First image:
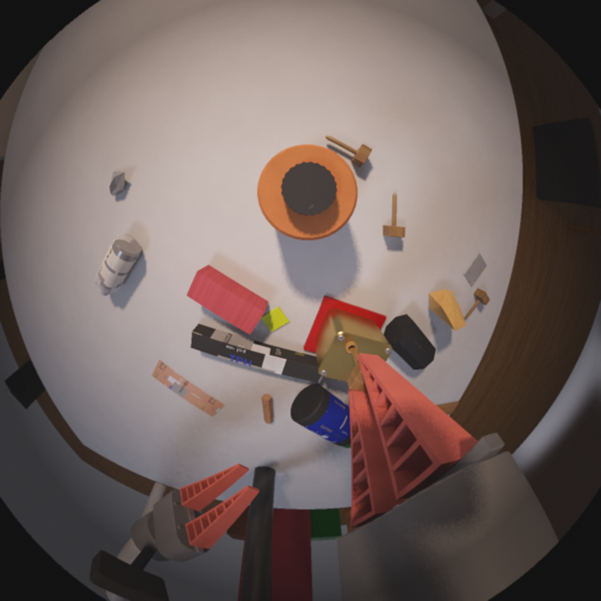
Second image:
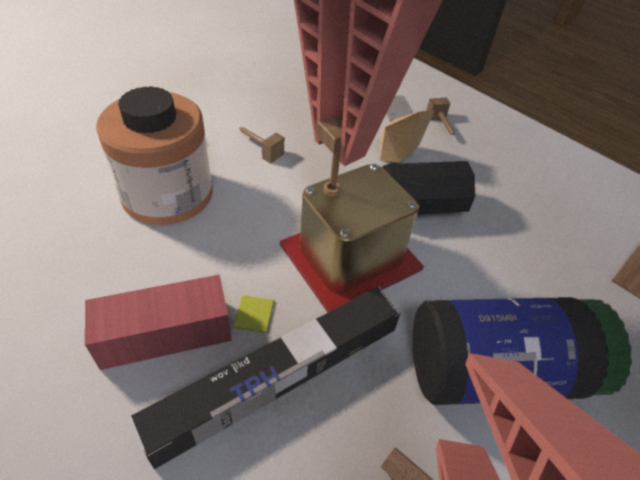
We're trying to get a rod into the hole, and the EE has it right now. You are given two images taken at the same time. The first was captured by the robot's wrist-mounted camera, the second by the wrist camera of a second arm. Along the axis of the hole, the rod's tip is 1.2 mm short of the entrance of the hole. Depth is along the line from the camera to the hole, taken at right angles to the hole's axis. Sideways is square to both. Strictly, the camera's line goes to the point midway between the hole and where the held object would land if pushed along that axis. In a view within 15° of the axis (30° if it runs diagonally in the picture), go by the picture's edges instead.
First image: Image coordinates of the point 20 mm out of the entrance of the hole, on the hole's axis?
[357, 363]

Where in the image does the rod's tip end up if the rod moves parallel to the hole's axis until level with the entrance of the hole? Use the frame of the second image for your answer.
[333, 186]

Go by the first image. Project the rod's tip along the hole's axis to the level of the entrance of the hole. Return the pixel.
[352, 348]

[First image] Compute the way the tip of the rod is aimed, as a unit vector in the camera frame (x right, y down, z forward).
[0.00, -0.34, 0.94]

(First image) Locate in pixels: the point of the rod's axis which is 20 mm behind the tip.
[358, 364]

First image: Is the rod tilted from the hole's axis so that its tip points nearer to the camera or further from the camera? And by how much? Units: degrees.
0°

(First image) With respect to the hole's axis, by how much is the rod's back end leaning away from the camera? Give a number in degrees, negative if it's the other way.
0

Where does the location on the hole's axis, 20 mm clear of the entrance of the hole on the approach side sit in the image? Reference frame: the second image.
[335, 159]

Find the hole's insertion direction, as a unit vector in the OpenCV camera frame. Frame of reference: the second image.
[-0.06, 0.66, 0.75]

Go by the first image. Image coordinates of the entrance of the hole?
[351, 348]

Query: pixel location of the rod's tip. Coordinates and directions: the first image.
[353, 349]

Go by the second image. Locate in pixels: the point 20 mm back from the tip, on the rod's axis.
[336, 157]

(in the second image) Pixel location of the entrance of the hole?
[332, 186]

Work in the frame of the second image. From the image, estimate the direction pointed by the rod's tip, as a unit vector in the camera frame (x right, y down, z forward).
[-0.06, 0.65, 0.76]

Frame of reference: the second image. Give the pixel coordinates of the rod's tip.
[333, 184]

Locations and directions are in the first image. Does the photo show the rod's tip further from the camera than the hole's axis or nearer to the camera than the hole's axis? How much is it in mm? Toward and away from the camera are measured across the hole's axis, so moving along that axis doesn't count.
further, 0.5 mm
